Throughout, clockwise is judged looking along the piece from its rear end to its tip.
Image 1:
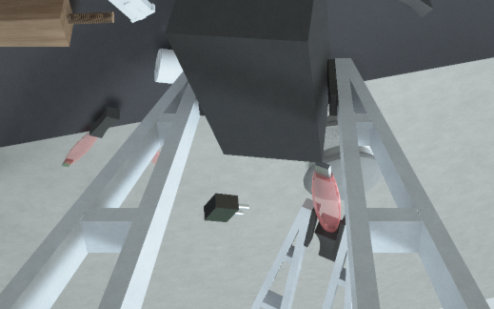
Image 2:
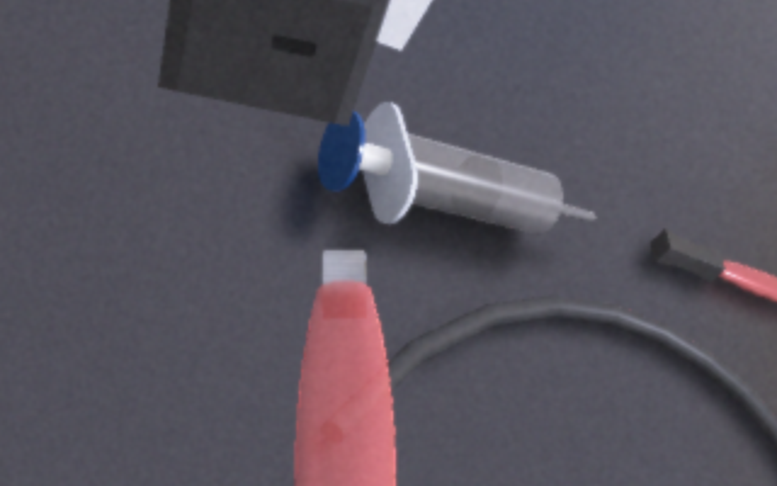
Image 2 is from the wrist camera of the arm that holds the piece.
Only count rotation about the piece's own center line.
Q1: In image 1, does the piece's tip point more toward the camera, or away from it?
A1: toward
